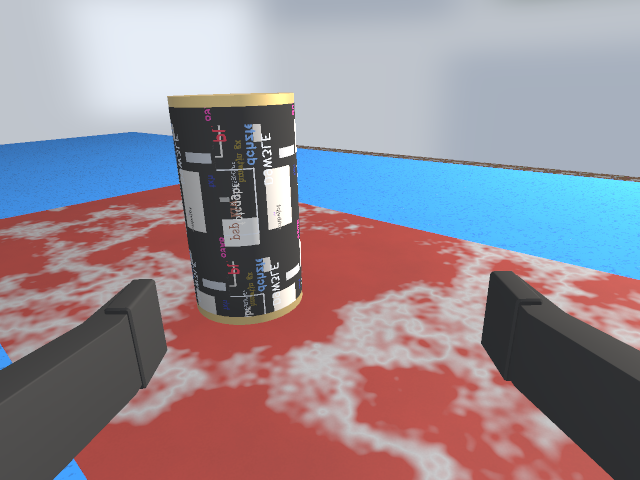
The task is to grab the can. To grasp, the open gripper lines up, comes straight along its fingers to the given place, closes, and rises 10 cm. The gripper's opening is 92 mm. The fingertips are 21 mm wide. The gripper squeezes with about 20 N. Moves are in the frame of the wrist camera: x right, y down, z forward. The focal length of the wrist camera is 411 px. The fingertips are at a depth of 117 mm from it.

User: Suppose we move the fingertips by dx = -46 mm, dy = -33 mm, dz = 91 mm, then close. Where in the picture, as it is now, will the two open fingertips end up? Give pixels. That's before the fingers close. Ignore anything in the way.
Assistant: (139, 216) and (321, 212)

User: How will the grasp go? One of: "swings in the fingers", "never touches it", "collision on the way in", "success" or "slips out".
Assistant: never touches it

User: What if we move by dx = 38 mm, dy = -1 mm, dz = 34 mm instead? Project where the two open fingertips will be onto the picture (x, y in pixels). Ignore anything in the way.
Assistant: (299, 295) and (550, 289)

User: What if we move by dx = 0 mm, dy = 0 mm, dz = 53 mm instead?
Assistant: (211, 292) and (433, 287)

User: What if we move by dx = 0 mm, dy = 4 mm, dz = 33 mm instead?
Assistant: (196, 311) and (448, 305)
